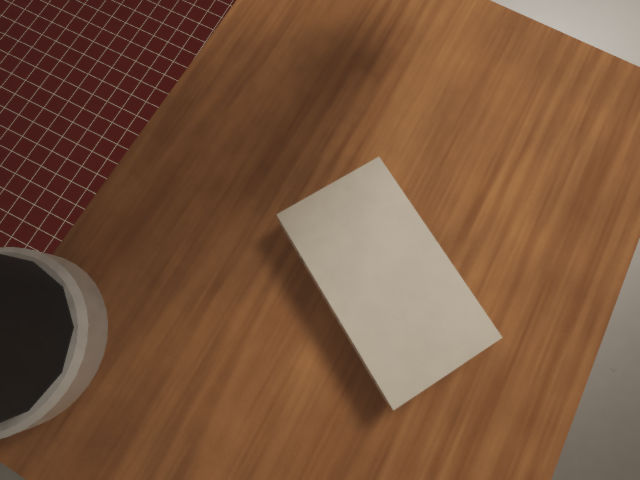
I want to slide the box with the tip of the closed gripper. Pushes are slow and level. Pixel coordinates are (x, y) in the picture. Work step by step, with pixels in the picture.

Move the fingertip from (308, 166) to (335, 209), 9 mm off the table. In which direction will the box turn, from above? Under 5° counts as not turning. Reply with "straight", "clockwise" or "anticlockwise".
Center of mass: (381, 276)
Looking along the push, its line passes 1 mm right of the center of mass.
That leaves almost no lever to turn it.
Answer: straight
